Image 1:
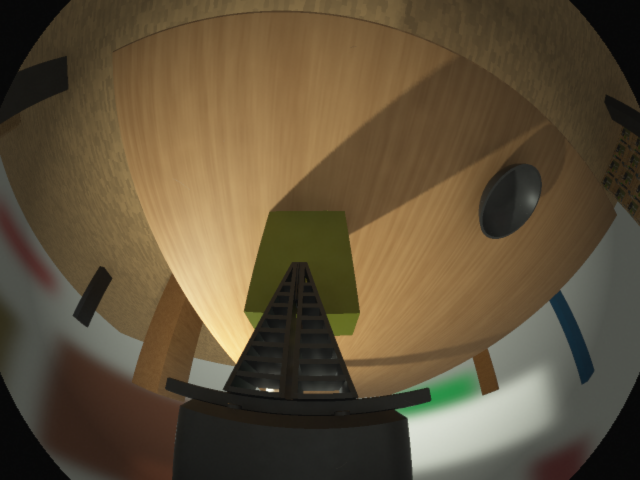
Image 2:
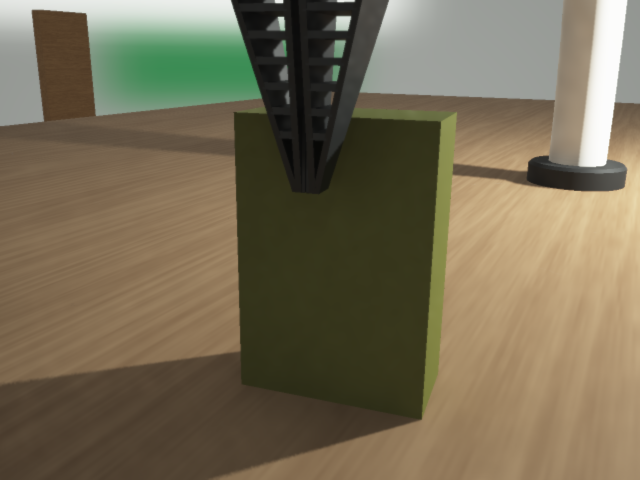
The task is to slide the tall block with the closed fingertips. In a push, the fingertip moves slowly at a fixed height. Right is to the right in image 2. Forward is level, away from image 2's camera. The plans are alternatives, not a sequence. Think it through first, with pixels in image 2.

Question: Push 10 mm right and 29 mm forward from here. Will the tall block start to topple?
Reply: Center of mass: (344, 254)
Path: (310, 190) to (342, 172)
The push is 80 mm up, and the edge of the base is 17 mm past the center of mass.
Tipping takes table friction over about 0.2, and most tables have more.
Answer: Yes.

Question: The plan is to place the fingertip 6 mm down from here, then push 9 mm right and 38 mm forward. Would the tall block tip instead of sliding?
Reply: Center of mass: (344, 254)
Path: (311, 209) to (338, 183)
The push is 74 mm up, and the edge of the base is 17 mm past the center of mass.
Tipping takes table friction over about 0.2, and most tables have more.
Answer: Yes

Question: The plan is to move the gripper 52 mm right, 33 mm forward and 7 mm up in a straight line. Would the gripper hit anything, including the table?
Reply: Path of the gripper's tip: (310, 190) to (464, 151)
Height above the table: 80 mm to 87 mm
After 15 mm, a finger hits the tall block at (354, 117).
Answer: Yes.
